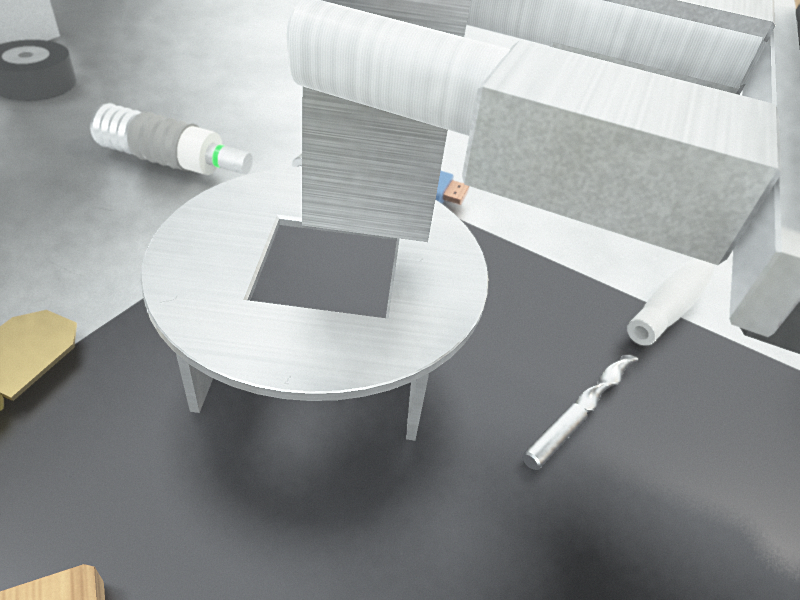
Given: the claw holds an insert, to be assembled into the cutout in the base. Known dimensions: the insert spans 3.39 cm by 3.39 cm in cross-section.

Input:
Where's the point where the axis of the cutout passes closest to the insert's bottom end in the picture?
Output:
(329, 212)
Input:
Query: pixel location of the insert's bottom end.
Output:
(371, 199)
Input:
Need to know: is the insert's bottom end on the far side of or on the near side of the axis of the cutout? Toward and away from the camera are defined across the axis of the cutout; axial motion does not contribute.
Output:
far side
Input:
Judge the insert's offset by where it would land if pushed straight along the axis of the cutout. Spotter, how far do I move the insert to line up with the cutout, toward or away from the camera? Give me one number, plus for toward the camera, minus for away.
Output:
+7 mm
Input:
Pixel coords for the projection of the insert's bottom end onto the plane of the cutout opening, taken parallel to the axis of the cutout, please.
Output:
(367, 248)
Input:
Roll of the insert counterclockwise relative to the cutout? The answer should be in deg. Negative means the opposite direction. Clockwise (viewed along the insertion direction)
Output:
0
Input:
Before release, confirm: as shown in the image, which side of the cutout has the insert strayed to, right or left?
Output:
Right
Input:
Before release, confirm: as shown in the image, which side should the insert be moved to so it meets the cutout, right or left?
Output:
Left
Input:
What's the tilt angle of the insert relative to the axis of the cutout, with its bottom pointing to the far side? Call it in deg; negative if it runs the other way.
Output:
-2
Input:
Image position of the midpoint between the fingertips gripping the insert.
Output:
(358, 2)
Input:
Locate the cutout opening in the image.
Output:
(328, 262)
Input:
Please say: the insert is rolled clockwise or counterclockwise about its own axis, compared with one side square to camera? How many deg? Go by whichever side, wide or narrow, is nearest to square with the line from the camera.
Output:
3° clockwise
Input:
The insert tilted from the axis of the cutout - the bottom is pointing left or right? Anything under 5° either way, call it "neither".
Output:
neither
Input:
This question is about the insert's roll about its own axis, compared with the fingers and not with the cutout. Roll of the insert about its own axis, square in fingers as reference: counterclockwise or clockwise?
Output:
counterclockwise
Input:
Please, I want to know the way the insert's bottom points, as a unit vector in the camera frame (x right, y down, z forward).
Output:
[-0.11, 0.74, 0.67]
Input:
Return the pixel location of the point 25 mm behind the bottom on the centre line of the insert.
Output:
(379, 118)
